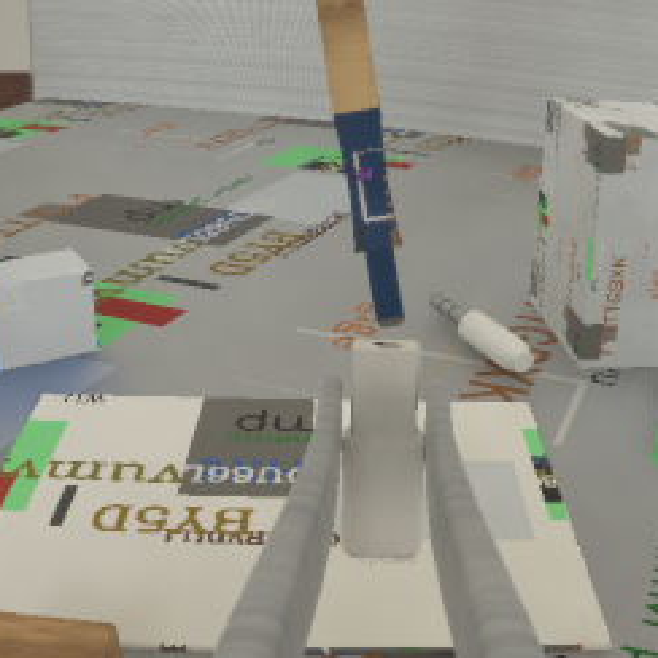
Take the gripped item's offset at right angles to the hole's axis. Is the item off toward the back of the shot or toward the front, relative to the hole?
Toward the back

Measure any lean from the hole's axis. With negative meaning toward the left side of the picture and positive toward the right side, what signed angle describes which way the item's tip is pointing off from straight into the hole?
+11°

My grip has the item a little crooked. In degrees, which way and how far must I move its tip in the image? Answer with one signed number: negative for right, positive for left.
11°

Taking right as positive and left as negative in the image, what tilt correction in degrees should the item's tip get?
-11°

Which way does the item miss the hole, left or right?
right

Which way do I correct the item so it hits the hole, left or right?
left

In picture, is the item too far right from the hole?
Yes
